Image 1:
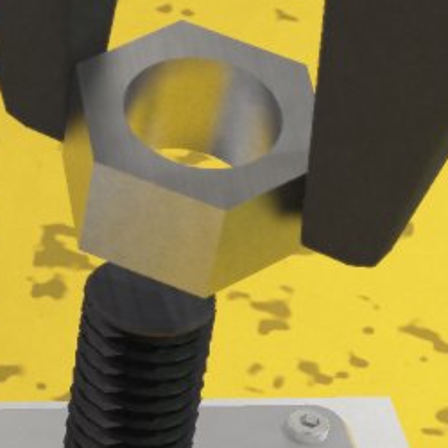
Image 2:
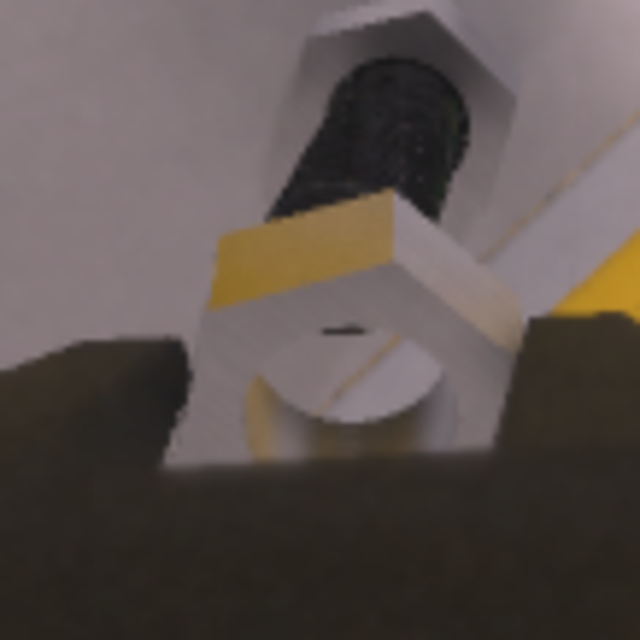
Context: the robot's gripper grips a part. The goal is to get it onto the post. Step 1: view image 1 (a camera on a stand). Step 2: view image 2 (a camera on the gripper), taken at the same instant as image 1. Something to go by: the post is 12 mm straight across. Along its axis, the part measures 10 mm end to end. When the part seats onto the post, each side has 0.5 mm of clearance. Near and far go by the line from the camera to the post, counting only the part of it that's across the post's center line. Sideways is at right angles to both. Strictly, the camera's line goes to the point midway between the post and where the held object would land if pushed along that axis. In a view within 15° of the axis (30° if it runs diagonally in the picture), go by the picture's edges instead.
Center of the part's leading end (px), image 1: (183, 202)
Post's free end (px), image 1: (151, 290)
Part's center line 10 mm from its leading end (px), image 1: (202, 113)
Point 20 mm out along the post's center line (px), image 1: (182, 92)
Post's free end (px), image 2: (338, 261)
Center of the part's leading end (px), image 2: (352, 337)
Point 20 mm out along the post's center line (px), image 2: (290, 370)
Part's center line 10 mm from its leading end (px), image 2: (351, 418)
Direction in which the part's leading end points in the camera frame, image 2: [-0.17, -0.45, 0.88]
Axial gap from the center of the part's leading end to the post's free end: 11.1 mm
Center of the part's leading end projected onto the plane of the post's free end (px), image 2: (374, 280)
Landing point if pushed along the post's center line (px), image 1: (165, 309)
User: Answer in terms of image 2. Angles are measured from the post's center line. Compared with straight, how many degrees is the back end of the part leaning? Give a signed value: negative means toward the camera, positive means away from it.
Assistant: +5°
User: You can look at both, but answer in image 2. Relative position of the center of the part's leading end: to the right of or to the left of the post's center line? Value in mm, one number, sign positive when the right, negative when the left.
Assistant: 2.8
